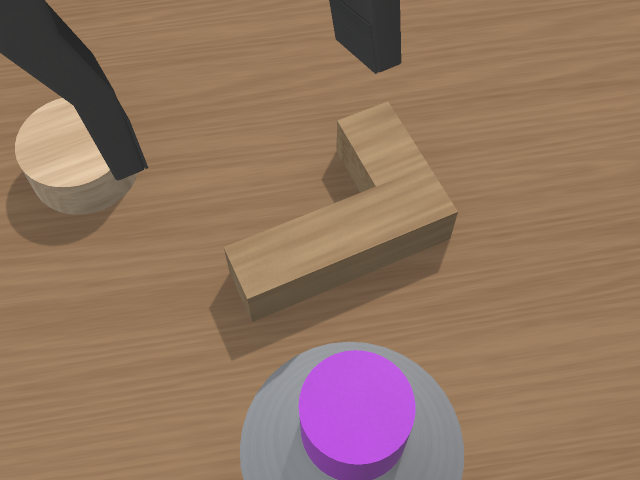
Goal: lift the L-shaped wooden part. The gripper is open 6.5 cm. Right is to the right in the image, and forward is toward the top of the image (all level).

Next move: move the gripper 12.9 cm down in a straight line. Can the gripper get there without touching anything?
No.
